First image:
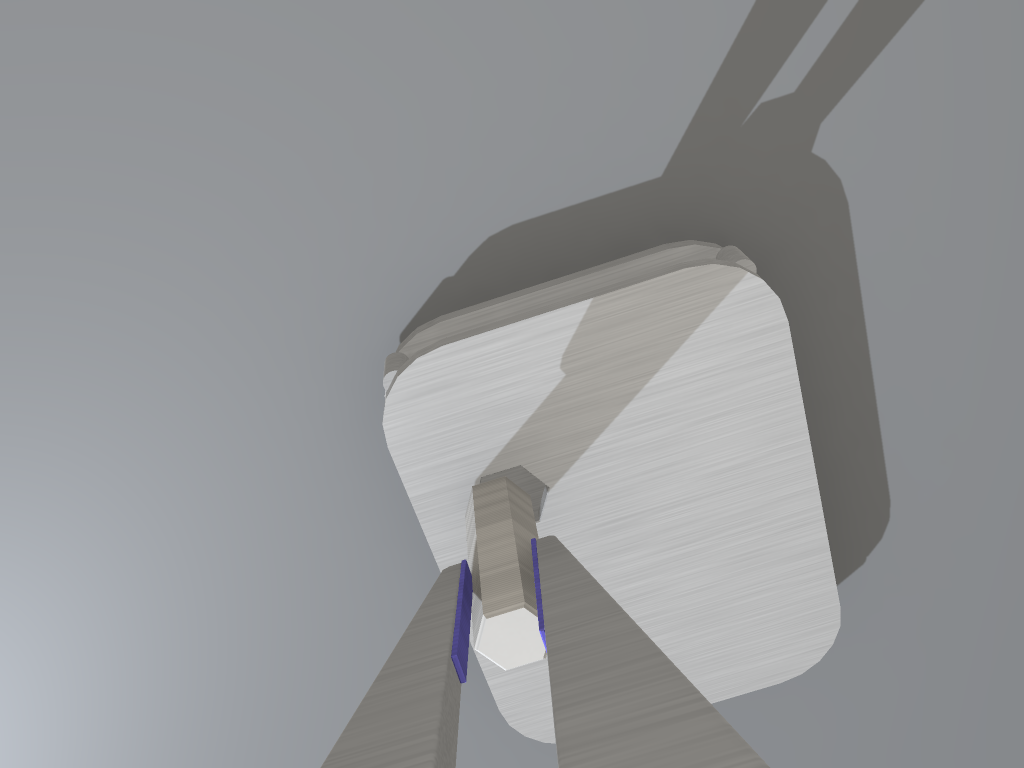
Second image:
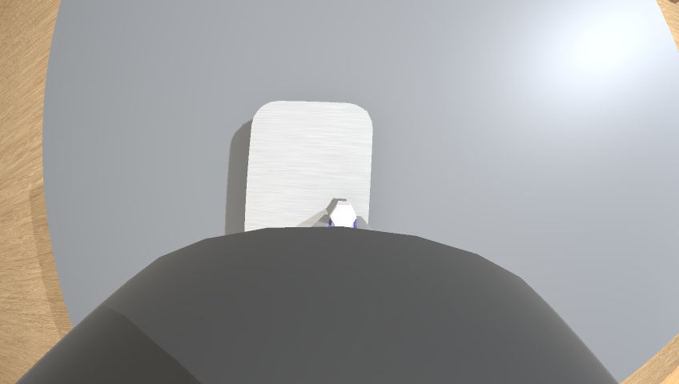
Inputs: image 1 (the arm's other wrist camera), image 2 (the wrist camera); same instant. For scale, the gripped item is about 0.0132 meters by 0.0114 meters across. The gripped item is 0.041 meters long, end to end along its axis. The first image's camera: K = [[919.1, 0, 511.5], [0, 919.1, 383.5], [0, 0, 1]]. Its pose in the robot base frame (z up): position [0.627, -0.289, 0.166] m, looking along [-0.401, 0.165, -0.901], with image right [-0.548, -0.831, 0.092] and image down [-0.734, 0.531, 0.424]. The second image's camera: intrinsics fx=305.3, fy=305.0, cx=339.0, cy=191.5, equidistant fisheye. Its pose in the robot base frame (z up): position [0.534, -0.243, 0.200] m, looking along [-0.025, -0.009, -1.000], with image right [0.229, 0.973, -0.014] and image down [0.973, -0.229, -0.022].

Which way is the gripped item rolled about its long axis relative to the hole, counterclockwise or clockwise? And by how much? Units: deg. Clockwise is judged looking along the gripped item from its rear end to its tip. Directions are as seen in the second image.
0 degrees
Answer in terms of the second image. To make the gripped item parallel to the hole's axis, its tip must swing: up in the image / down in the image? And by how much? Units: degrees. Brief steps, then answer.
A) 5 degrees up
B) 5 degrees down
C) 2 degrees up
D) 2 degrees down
Tip at (343, 210)
30 mm back along its center line: (342, 215)
If it were straight, that would be at (343, 212)
The difference has a component of 2.4 px down in the image
At about 1.96 px/mm, that's 2.4 / 1.96 = 1.2 mm
Its rear end leans asin(1.2 / 30) = 2° that way, so its tip points up in the image
So: D
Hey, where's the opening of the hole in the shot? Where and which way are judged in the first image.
(511, 499)
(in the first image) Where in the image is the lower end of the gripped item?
(497, 504)
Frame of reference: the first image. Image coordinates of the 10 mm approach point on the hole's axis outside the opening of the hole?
(516, 529)
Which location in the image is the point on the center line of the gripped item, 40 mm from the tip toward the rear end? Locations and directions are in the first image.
(514, 636)
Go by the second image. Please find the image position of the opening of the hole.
(338, 209)
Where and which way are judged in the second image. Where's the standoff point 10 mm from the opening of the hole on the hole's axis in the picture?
(338, 210)
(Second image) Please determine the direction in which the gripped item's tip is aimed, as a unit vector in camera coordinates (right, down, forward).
[0.02, -0.02, 1.00]
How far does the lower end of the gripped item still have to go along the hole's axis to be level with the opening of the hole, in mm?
0.4 mm
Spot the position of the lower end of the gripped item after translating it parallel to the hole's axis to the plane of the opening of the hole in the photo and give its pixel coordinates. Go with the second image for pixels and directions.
(343, 210)
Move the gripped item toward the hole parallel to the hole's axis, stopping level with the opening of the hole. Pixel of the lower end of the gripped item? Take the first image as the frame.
(497, 503)
